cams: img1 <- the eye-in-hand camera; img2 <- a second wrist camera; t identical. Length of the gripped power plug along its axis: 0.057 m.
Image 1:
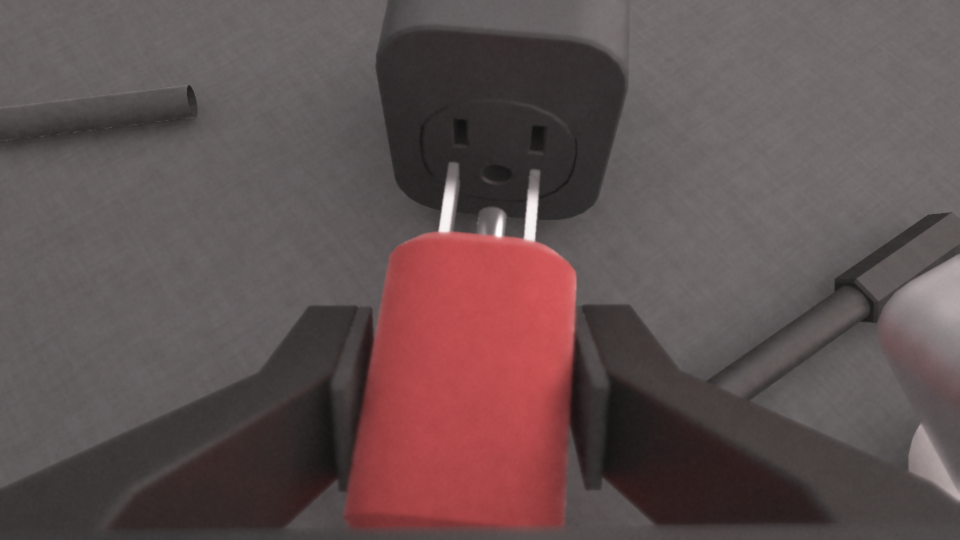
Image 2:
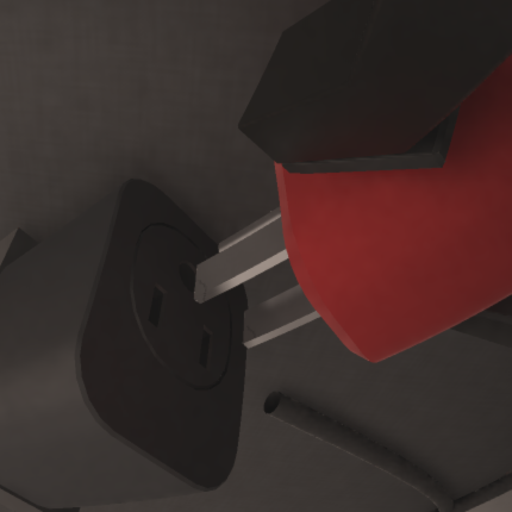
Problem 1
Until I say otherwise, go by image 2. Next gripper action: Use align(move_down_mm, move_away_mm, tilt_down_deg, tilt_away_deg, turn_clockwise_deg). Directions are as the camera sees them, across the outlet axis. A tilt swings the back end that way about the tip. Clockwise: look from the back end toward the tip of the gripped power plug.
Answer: align(0.2, -0.2, 0, 0, 0)
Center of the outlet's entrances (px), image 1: [497, 155]
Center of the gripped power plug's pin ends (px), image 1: [493, 193]
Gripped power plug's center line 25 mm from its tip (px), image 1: [478, 333]
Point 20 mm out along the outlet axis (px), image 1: [485, 259]
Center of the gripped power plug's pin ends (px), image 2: [223, 283]
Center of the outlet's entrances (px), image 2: [186, 302]
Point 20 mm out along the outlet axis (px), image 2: [290, 248]
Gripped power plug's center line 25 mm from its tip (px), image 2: [361, 204]
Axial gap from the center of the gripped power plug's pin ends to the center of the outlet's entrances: 0.008 m
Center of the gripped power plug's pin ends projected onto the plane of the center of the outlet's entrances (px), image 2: [187, 301]
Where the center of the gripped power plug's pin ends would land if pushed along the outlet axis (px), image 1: [497, 156]
